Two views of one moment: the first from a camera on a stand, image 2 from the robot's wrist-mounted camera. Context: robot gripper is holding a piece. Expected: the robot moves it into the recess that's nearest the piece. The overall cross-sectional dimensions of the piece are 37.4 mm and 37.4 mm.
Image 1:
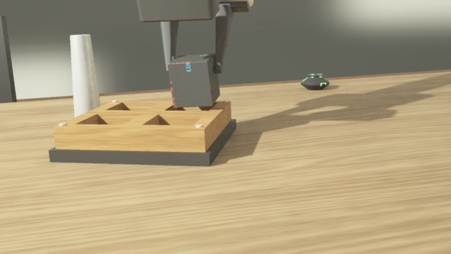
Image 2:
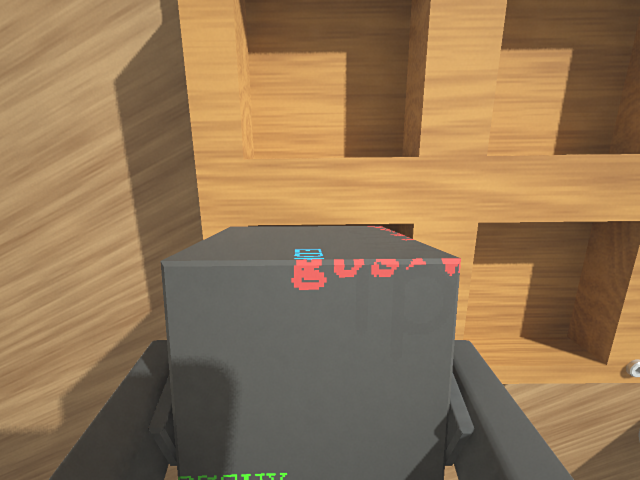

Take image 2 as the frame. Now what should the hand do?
Tilt the piece's rear end 3° to the left and 6° further from the camera, pivoting on its leading end. Move the piece 7 mm to the right and 4 mm further from the camera. Then push it straight in.
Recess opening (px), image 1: (192, 106)
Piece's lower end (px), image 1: (197, 101)
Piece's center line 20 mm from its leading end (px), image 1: (195, 81)
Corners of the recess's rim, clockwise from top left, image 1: (164, 110), (177, 102), (218, 102), (208, 110)
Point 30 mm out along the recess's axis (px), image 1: (190, 75)
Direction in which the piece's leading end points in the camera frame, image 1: [0.10, 0.94, 0.32]
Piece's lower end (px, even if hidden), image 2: (306, 297)
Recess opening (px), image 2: (330, 300)
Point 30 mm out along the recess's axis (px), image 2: (338, 368)
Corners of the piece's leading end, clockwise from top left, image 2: (233, 228), (377, 228), (373, 360), (238, 363)
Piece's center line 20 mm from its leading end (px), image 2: (308, 329)
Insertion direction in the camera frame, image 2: [0.00, -0.27, 0.96]
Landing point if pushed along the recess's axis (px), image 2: (306, 289)
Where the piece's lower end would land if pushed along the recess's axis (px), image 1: (197, 106)
